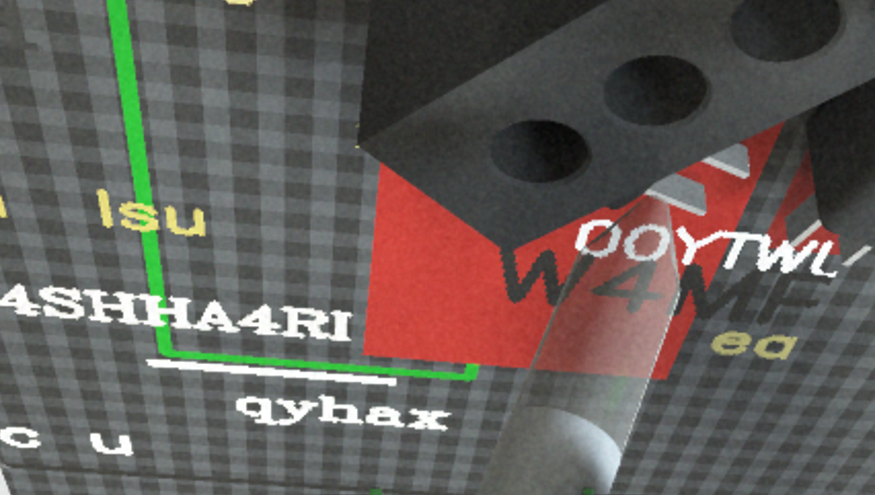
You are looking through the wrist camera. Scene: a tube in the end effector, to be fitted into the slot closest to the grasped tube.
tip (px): (656, 204)
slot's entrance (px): (655, 95)
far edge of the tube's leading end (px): (656, 212)
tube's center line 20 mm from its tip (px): (600, 346)
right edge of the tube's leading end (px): (668, 206)
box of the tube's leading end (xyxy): [643, 195, 668, 212]
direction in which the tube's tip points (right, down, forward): [0.33, -0.78, 0.53]
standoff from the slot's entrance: 18.1 mm
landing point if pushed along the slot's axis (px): (648, 83)

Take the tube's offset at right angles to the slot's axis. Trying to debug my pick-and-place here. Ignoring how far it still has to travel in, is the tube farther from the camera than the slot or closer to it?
Closer

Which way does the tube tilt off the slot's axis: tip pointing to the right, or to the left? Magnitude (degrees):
19.3 degrees right

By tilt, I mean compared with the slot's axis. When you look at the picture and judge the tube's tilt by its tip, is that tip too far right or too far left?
The tip is too far right.

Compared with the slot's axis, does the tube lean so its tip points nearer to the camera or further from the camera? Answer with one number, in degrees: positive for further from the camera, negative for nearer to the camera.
2.7

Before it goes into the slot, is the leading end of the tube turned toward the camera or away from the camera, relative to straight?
away
